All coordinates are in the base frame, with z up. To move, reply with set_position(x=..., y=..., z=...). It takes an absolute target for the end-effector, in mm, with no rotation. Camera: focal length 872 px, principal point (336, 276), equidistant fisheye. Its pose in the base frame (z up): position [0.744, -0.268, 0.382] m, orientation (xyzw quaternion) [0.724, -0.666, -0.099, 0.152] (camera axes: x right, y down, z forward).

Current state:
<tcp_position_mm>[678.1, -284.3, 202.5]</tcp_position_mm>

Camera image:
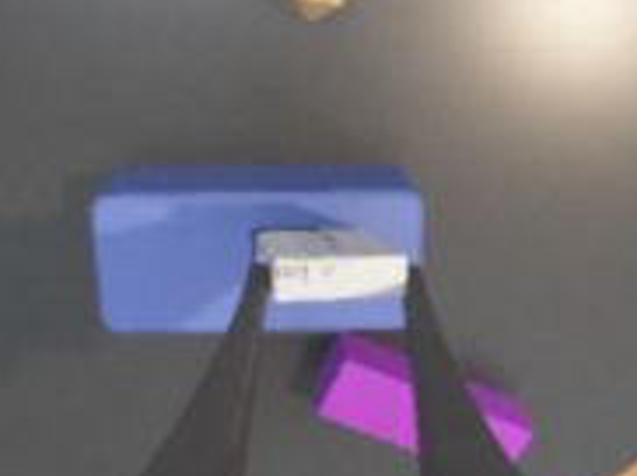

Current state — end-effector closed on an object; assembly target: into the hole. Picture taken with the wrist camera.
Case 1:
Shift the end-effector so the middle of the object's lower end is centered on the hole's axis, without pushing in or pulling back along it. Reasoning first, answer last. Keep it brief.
Now at [678.1, -284.3, 202.5]
Move by [-0.3, 1.2, 0.0]
x: 678.1 - 0.3 = 677.8
y: -284.3 + 1.2 = -283.1
z: 202.5 + 0.0 = 202.5
Final answer: set_position(x=677.8, y=-283.1, z=202.5)
